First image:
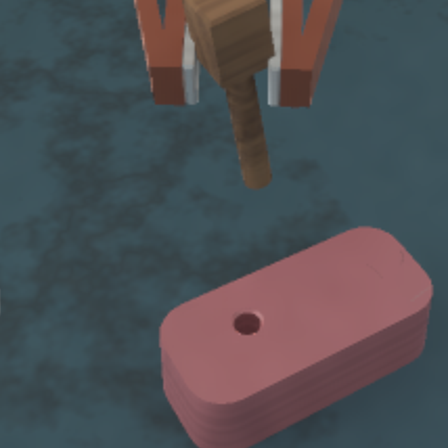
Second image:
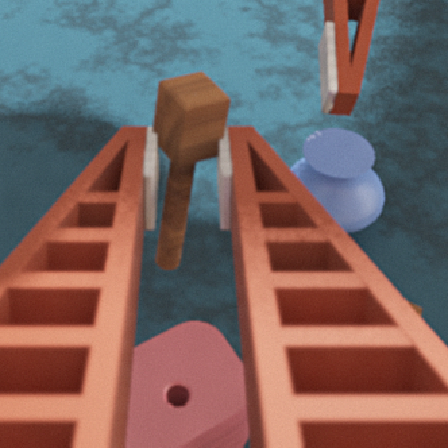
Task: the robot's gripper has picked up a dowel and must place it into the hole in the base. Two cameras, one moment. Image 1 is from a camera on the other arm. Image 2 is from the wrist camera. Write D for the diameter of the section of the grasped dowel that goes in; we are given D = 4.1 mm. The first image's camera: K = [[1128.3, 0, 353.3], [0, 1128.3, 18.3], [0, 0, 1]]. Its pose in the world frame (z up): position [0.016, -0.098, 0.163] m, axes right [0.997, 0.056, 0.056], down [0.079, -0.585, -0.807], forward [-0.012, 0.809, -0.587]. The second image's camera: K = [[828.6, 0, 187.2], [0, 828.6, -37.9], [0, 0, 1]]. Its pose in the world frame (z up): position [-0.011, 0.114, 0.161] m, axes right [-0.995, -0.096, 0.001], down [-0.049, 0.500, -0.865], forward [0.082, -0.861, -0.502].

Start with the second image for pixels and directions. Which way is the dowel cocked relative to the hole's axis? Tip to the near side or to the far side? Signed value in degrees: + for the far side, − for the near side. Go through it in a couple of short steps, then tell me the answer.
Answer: If it were straight, the dowel would be seen about 40° from end-on
It's seen about 45° from end-on
Its rear end leans 45 - 40 = 5° to the far side, so its tip points to the near side
=> -5
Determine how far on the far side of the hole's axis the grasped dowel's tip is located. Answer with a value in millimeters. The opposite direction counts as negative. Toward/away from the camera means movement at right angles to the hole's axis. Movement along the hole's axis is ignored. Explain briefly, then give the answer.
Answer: The second image: tip at (167,260), hole at (177,394)
The first image: tip at (257,178), hole at (247,321)
Let g be the gap along the axis, d the offset away from the second image's camera, and s the offset to the right in the second image
s ≈ -1.5 mm
In the second image it looks 19.9 mm out along the axis: 0.53 g + 0.84 d + 0.01 s = 19.9
In the first image it looks 20.0 mm out along the axis: 0.63 g - 0.78 d + 0.01 s = 20.0
Solving: g = 34.3 mm, d = 2.1 mm
=> 2.1
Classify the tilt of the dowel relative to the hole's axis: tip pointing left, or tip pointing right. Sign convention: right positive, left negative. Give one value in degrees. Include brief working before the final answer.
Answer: Tip at (167,260)
30 mm back along its center line: (190,113)
If it were straight, that would be at (165,123)
The difference has a component of 26.0 px right
At about 6.63 px/mm, that's 26.0 / 6.63 = 3.9 mm
Its rear end leans asin(3.9 / 30) = 7° that way, so its tip points left
=> -7
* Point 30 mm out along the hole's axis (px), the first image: (247,189)
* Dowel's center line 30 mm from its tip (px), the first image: (228,23)
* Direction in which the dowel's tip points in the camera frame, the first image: [0.07, 0.75, 0.66]
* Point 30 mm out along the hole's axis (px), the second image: (176,286)
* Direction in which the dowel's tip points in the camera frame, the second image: [-0.13, 0.90, 0.42]
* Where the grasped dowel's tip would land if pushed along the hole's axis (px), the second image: (169,384)
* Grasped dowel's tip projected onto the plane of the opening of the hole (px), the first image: (256,330)
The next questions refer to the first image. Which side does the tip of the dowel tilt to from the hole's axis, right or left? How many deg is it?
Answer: Right, 8°
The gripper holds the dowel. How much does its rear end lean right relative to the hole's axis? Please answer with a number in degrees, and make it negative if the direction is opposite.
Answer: -8
